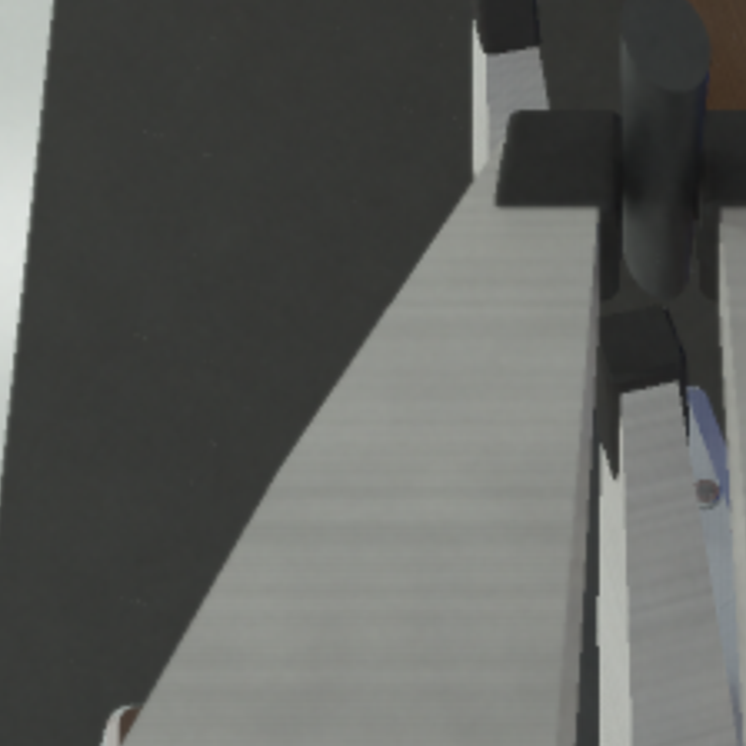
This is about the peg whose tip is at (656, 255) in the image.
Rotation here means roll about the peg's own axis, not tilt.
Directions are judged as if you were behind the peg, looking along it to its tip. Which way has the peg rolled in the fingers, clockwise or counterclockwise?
counterclockwise
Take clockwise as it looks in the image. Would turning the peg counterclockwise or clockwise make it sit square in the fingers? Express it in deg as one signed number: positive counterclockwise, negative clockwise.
-22
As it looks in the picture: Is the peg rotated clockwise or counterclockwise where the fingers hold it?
counterclockwise
